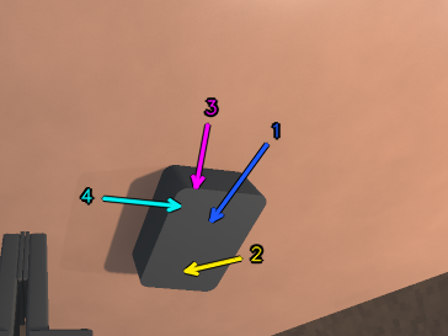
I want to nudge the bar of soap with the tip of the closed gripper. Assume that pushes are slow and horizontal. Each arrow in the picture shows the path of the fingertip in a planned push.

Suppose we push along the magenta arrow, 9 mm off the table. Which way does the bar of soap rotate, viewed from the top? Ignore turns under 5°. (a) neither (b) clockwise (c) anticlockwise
a
